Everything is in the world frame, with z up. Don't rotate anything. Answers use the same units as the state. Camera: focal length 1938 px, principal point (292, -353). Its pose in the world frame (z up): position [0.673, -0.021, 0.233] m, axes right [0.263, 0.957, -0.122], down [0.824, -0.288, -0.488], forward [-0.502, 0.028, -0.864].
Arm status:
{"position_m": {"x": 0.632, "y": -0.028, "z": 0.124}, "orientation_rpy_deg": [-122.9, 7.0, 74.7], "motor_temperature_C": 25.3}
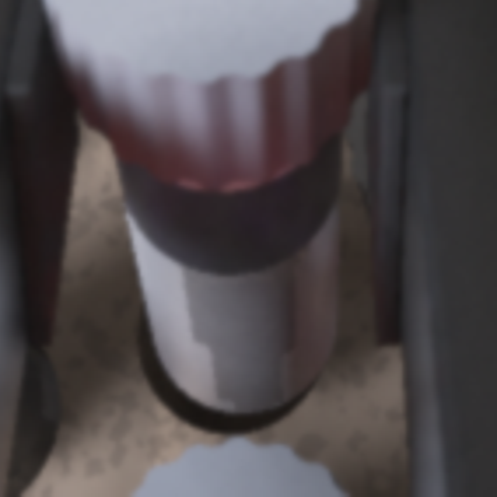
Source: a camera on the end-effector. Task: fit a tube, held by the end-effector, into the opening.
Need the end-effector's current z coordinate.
0.124 m

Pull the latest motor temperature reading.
25.3 C

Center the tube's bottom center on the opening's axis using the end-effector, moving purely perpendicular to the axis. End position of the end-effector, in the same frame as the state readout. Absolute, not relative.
{"x": 0.631, "y": -0.030, "z": 0.124}

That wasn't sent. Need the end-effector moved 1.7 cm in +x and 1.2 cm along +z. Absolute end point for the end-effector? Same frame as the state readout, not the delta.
{"x": 0.649, "y": -0.028, "z": 0.136}
